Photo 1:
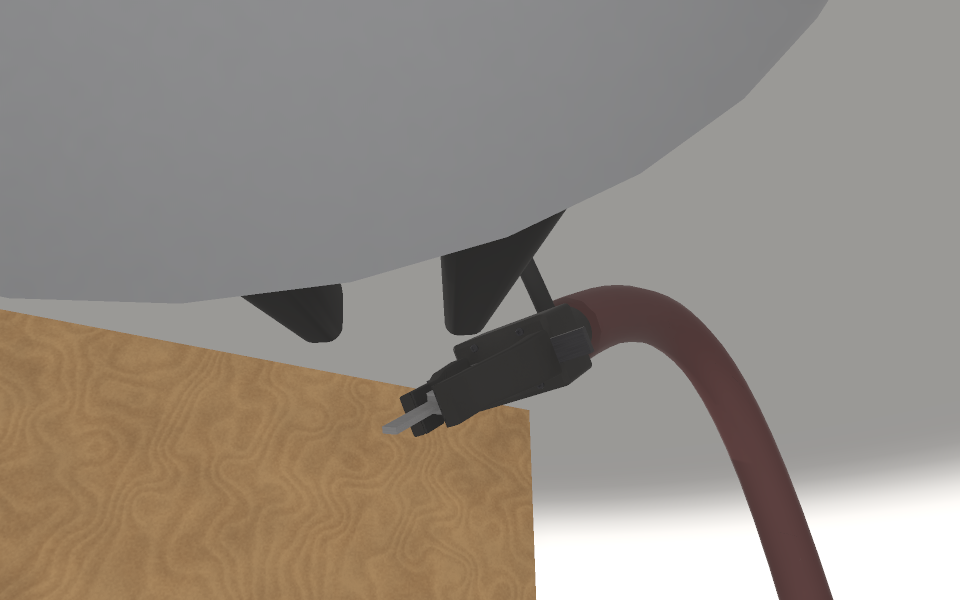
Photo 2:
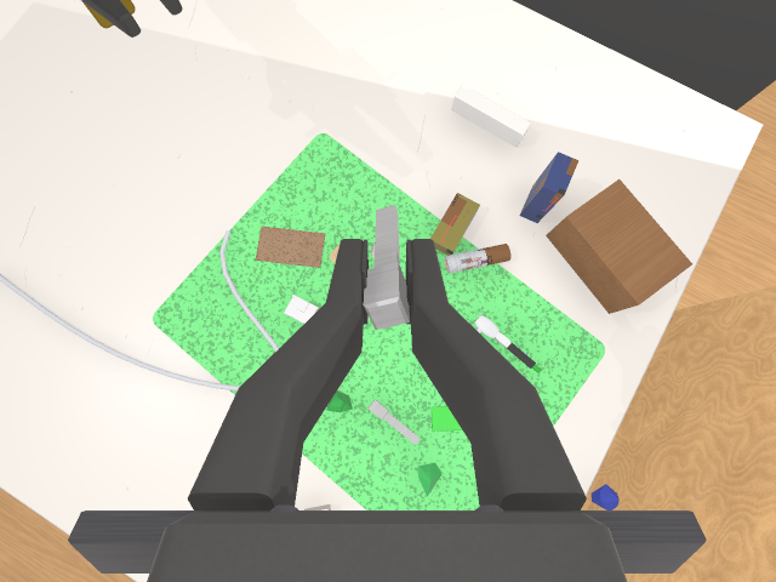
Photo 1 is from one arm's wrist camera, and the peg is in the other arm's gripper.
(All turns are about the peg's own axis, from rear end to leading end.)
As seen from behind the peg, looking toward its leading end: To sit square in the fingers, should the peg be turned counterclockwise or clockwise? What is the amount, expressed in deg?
17.9° clockwise
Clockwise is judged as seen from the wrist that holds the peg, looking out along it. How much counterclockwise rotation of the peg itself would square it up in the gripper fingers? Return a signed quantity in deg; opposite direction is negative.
-17.9
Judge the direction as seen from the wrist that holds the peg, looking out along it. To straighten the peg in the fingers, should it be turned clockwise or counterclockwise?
clockwise
